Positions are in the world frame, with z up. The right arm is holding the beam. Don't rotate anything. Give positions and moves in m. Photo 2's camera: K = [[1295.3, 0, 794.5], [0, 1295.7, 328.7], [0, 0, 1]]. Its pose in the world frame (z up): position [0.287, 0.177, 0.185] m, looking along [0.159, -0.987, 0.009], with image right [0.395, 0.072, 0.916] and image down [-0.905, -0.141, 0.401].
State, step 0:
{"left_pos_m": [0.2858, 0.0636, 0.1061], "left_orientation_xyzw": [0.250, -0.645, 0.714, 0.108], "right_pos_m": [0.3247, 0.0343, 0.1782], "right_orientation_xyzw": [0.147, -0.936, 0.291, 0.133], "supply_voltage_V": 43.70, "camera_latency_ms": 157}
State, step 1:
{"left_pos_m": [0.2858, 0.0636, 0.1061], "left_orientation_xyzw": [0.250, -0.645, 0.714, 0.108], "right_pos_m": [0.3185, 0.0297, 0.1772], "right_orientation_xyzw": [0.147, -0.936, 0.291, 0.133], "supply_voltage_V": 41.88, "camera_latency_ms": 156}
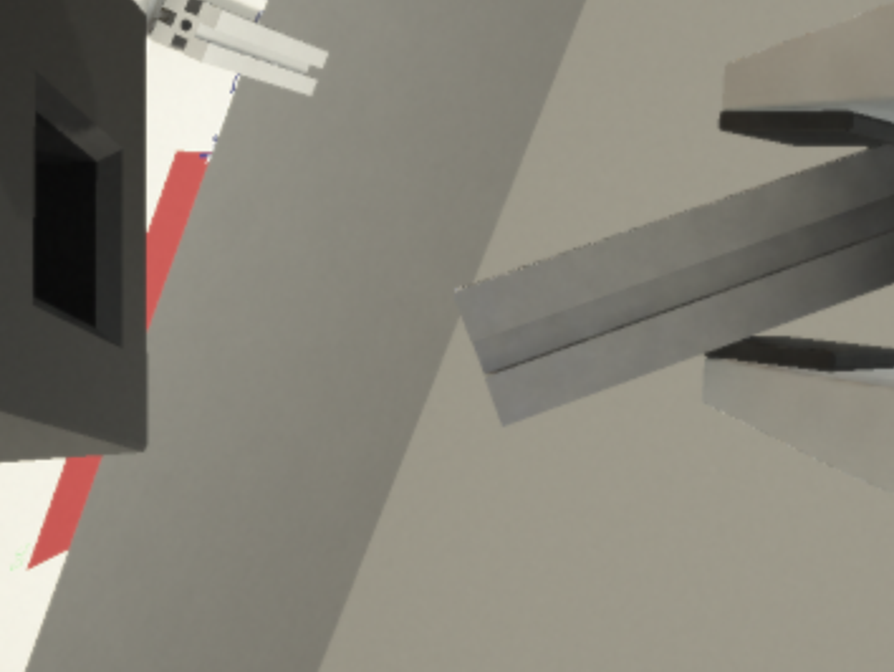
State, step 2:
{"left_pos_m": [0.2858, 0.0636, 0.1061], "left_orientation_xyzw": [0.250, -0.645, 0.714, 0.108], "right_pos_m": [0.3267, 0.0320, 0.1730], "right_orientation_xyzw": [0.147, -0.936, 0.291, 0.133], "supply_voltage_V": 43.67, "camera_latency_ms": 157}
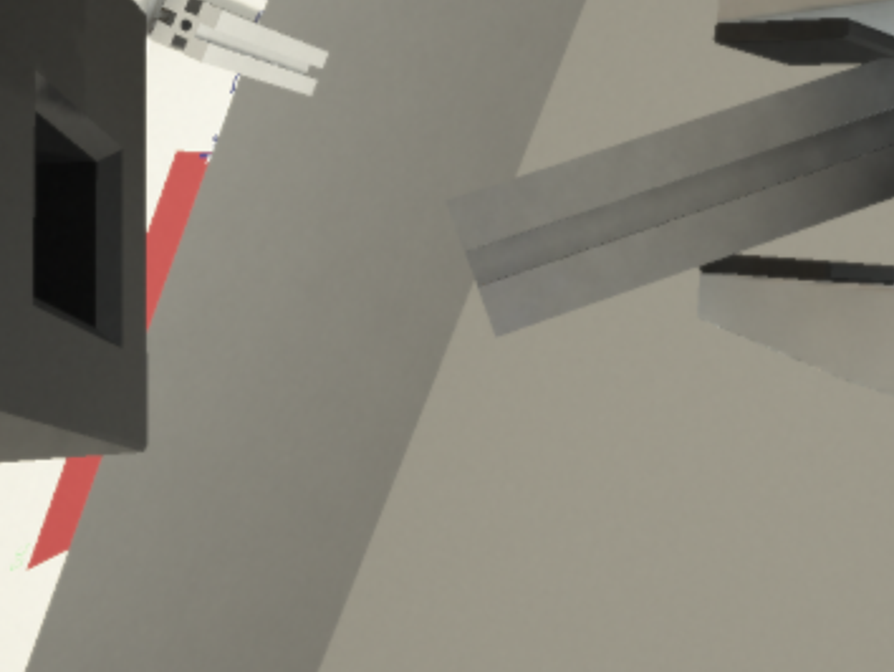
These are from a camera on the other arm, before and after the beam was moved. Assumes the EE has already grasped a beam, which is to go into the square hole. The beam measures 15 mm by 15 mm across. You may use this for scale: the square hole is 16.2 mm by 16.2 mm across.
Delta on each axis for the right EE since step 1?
[0.0082, 0.0023, -0.0042]
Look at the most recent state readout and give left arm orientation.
[0.250, -0.645, 0.714, 0.108]
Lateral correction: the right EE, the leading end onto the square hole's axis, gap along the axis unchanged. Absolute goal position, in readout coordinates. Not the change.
[0.3291, 0.0550, 0.1736]
